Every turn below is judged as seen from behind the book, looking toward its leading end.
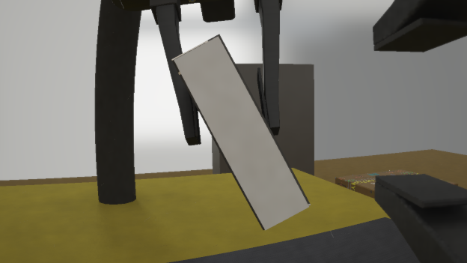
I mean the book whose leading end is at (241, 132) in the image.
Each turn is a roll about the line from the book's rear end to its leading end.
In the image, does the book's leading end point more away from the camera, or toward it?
toward

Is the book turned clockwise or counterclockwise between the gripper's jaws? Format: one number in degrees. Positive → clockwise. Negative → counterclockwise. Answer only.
21

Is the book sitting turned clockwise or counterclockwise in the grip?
clockwise
